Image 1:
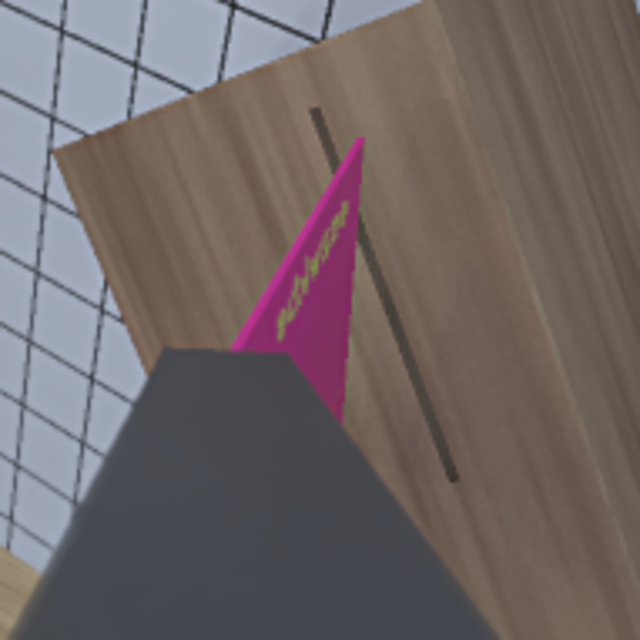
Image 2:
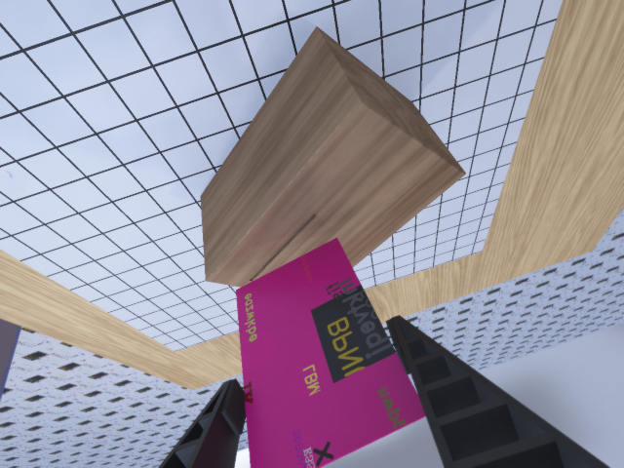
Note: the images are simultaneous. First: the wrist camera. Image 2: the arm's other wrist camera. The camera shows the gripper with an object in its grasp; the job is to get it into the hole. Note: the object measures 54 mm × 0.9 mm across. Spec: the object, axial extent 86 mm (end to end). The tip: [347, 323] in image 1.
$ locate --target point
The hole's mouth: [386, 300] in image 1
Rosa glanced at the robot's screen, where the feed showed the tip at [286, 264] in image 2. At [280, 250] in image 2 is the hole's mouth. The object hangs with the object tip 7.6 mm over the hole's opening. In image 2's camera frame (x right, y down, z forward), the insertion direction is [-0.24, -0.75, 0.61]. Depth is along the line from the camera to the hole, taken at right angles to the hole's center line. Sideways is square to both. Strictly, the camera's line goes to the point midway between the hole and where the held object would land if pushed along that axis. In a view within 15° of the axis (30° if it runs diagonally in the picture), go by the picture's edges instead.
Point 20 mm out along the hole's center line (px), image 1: [308, 359]
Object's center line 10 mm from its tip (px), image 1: [326, 366]
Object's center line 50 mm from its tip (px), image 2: [310, 350]
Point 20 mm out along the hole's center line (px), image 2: [288, 285]
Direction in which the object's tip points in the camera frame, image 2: [-0.24, -0.54, 0.81]
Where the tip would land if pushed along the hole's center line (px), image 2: [283, 251]
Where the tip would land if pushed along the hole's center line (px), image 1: [375, 302]
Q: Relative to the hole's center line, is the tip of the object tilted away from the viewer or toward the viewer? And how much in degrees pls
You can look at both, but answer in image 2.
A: Away, 16.8 degrees
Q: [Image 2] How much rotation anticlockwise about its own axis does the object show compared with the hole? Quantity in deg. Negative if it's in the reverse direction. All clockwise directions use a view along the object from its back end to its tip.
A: -30.8
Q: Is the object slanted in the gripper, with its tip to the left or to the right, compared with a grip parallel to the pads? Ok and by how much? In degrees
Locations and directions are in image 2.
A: Left, 6.1 degrees
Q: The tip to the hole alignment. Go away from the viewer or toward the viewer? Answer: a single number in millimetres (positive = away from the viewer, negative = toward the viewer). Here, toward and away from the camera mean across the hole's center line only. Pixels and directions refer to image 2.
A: -1.3
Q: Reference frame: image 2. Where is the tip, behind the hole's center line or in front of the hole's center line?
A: Behind
